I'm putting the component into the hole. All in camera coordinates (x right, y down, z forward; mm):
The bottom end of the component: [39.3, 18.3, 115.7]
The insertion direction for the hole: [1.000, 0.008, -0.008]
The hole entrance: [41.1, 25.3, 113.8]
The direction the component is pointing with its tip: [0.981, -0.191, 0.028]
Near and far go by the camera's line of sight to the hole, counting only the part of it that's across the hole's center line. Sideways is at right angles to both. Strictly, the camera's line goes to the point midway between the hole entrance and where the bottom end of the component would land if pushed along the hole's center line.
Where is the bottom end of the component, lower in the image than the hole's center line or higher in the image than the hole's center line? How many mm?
higher, 7.3 mm

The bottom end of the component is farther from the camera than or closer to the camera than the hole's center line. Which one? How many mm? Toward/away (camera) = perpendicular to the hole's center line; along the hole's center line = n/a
farther, 0.6 mm

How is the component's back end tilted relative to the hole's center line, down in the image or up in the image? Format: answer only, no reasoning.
down
